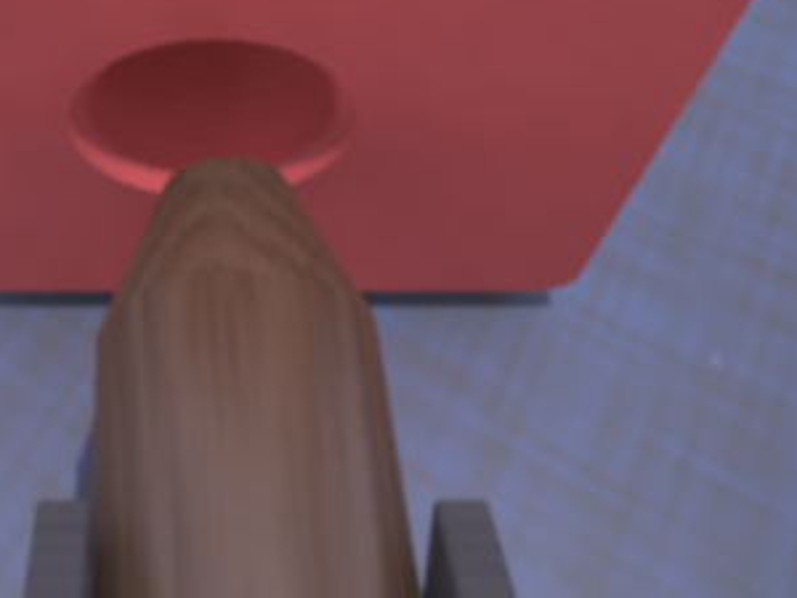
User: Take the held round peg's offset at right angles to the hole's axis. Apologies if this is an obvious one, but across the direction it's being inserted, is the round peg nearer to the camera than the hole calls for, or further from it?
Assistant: further
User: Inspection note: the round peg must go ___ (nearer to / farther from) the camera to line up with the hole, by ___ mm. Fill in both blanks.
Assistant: Nearer to, 3.4 mm
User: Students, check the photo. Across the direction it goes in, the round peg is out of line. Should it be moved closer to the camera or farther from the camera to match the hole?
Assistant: Closer
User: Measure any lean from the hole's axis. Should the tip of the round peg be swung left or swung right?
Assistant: It should be swung right.
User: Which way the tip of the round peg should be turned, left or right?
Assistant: It should be turned to the right.
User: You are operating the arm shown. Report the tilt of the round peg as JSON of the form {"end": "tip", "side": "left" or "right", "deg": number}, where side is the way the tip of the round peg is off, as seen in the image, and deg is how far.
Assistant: {"end": "tip", "side": "left", "deg": 2}
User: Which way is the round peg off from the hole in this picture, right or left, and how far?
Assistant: Right, 1.3 mm
